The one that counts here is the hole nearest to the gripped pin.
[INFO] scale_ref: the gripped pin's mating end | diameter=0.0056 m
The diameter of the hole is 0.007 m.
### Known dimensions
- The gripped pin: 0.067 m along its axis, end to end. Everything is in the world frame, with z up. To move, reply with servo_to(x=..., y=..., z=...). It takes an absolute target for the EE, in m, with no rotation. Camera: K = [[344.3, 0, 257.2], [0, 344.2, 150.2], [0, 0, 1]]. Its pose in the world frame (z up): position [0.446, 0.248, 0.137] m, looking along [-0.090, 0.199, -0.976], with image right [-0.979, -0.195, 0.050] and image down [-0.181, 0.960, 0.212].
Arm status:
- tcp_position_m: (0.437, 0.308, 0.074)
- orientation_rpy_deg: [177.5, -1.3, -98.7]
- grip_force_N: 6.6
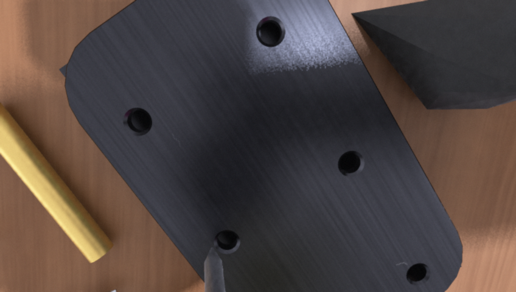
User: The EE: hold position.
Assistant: servo_to(x=0.437, y=0.308, z=0.074)
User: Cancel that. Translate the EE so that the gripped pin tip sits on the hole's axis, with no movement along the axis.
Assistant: servo_to(x=0.432, y=0.306, z=0.074)
